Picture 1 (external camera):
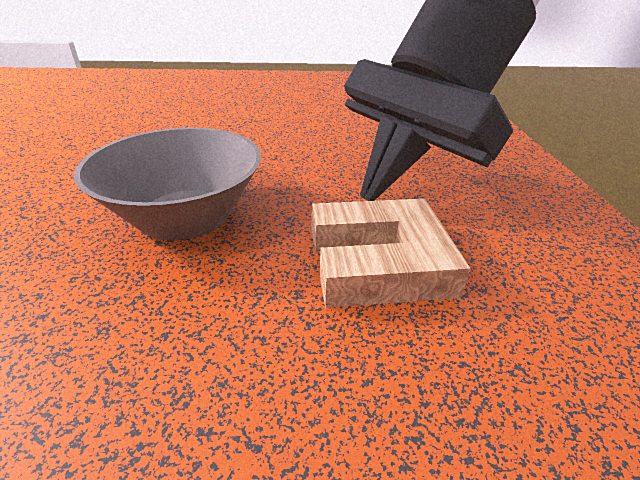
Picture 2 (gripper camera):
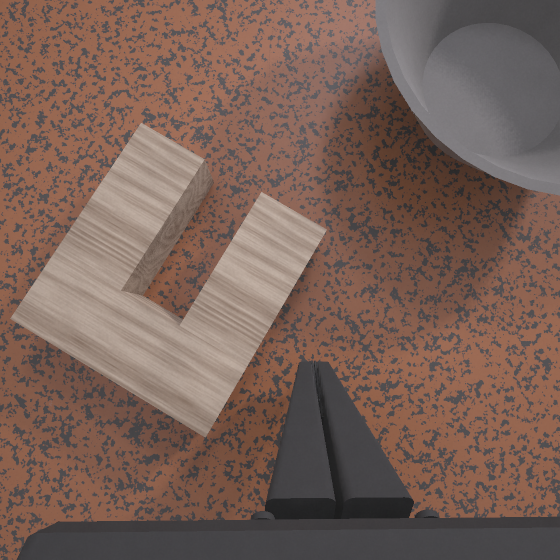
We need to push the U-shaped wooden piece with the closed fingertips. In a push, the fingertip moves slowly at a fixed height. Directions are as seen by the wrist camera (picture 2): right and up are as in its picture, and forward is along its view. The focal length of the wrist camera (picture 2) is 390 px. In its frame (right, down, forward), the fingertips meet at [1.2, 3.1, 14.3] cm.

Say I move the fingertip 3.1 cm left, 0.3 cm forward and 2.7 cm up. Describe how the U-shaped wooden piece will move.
It slides, and turns counterclockwise by about 10° (seen from above).

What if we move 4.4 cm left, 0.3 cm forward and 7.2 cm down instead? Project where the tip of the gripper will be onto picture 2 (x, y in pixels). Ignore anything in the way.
[194, 556]

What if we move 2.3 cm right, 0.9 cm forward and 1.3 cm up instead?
[371, 326]
